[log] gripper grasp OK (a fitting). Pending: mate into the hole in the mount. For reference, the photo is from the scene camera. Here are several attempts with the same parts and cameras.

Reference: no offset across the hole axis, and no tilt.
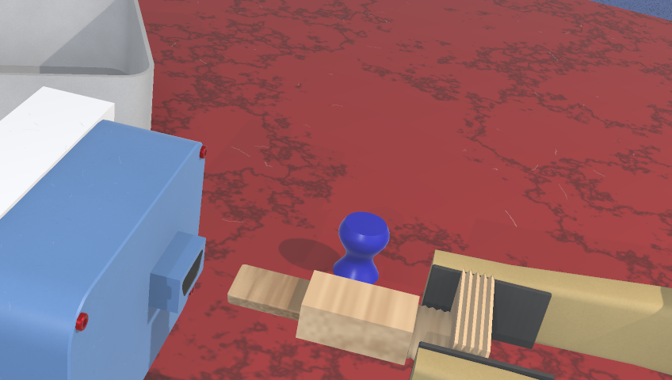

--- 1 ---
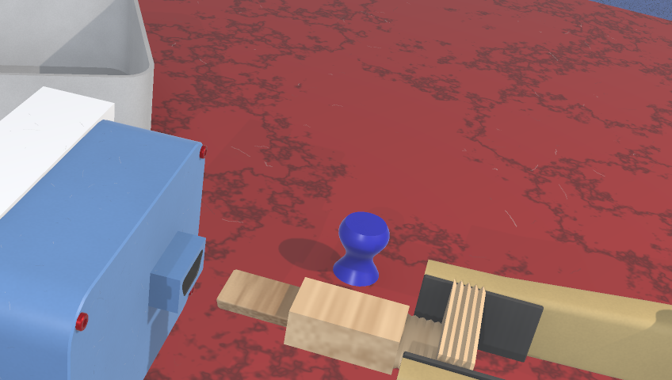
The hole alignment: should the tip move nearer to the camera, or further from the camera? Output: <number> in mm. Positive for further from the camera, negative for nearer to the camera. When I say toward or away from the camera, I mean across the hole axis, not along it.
-1.5
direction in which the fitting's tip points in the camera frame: [-0.96, -0.25, 0.13]

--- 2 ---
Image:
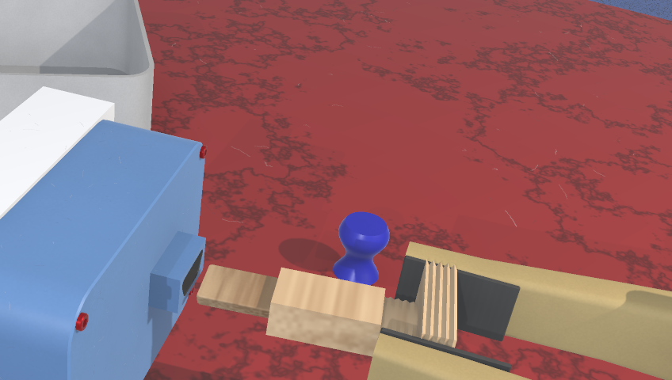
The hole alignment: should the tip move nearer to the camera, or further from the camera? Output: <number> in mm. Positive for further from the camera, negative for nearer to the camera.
-2.6
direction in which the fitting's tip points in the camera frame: [-0.98, -0.20, 0.02]

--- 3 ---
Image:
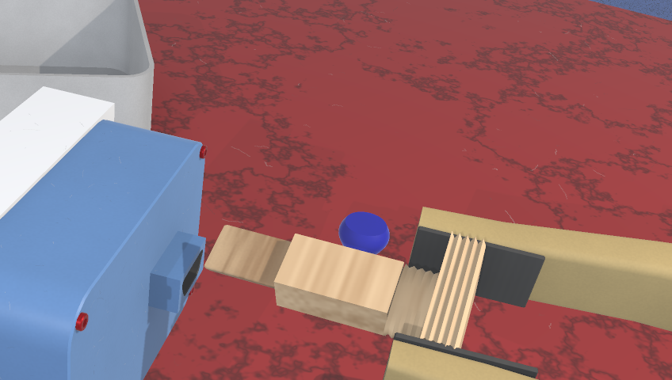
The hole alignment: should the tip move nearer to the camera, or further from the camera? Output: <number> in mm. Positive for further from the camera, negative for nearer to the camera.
+7.6
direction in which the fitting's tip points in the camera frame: [-0.95, -0.24, 0.20]

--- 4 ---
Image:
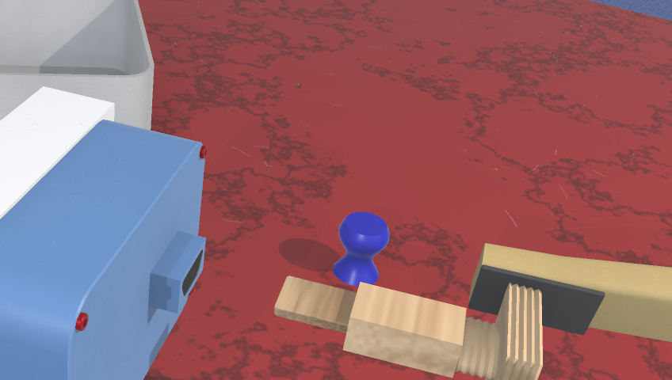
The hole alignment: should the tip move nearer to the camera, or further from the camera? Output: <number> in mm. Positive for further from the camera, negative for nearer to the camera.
+0.1
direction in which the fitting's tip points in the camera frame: [-0.97, -0.23, 0.09]

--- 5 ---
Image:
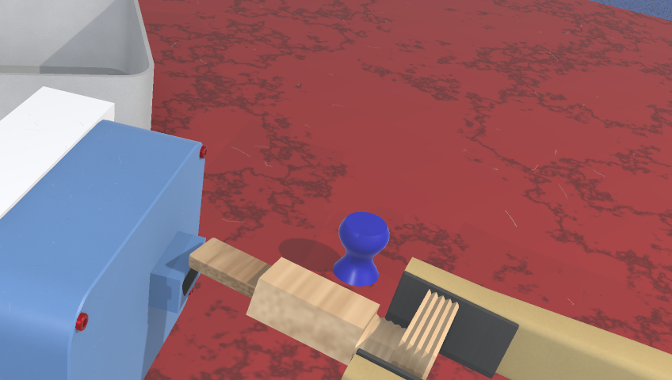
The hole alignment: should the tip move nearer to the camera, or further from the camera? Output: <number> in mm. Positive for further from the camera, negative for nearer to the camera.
+4.9
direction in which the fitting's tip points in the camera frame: [-0.89, -0.41, 0.18]

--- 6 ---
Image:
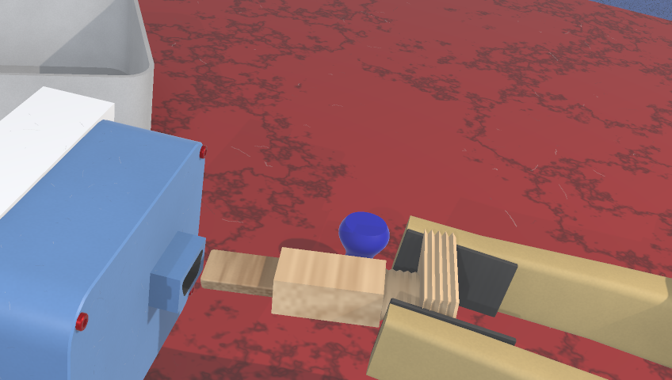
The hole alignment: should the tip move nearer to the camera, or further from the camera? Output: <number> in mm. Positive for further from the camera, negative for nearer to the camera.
-5.4
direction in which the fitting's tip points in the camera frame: [-0.99, -0.12, 0.03]

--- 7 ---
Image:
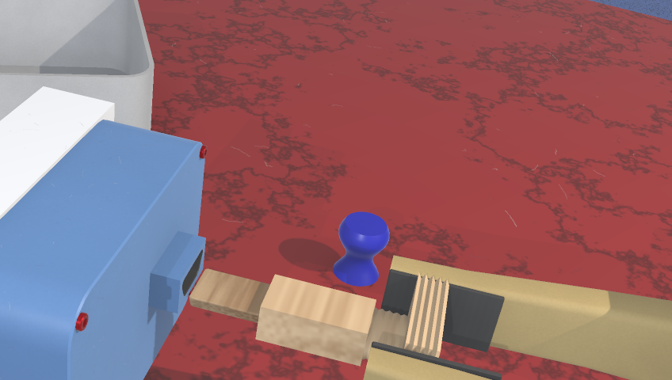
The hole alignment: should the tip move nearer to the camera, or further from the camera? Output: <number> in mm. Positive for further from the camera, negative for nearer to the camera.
-8.3
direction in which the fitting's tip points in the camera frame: [-0.97, -0.23, 0.09]
